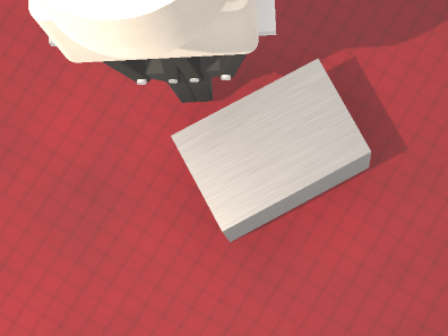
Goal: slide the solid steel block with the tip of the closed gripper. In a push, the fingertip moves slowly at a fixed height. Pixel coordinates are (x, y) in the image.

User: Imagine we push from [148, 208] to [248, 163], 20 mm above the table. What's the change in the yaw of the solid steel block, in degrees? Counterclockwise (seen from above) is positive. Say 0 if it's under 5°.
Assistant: 0
